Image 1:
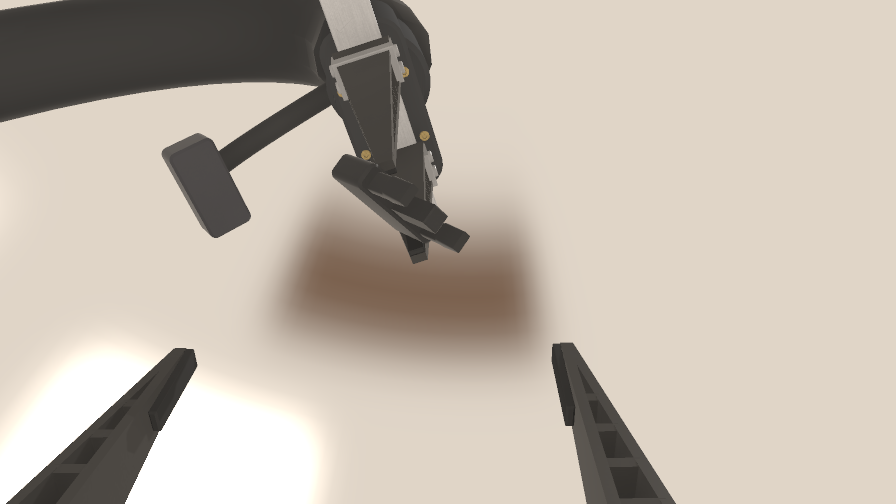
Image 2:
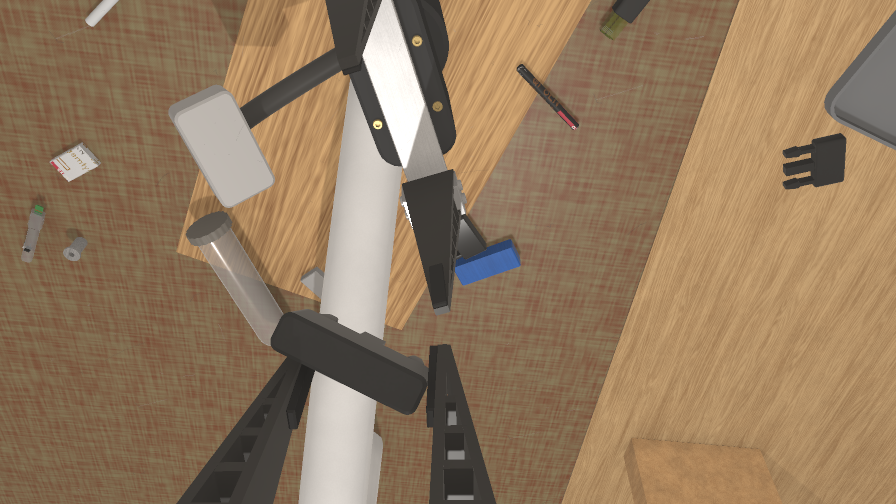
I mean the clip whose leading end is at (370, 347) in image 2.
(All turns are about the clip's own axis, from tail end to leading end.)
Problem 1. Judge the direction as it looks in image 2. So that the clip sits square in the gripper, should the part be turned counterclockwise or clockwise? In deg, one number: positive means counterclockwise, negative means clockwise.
27

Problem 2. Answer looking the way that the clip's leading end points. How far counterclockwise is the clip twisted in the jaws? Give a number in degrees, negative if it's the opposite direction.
-27
